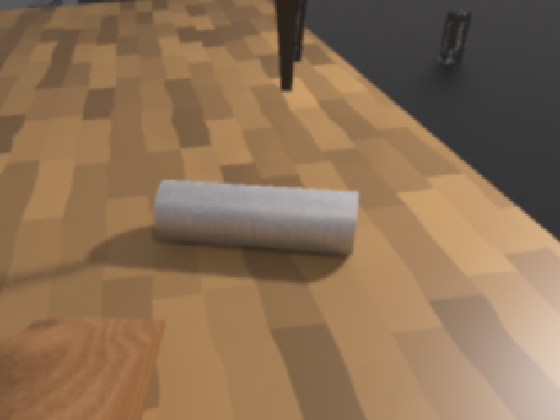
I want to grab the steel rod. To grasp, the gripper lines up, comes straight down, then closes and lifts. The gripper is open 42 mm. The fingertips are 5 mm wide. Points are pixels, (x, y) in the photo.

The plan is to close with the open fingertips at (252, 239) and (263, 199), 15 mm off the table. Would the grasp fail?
No.
